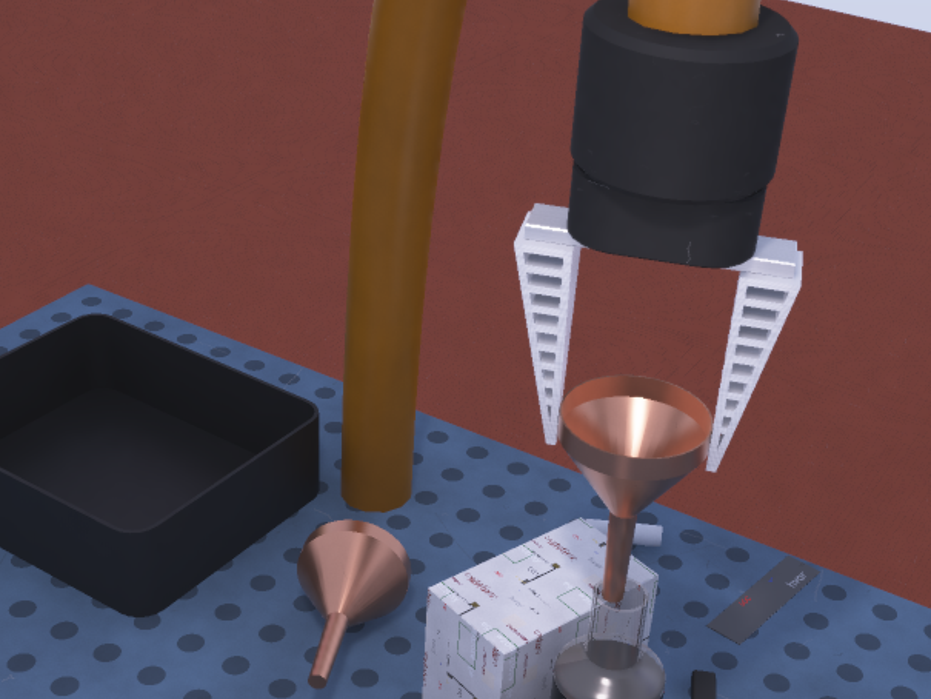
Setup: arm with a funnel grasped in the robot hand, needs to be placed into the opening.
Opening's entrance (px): (621, 593)
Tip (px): (612, 595)
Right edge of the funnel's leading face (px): (623, 597)
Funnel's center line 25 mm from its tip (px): (618, 549)
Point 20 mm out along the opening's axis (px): (626, 557)
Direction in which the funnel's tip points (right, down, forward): [-0.06, 0.84, 0.54]
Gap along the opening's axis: 1 mm
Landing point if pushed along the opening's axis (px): (612, 596)

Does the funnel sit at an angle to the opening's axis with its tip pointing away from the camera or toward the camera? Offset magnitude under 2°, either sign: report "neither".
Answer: neither

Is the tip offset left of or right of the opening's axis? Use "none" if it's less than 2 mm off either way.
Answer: Left

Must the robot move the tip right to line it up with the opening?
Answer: Yes
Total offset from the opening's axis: 4 mm
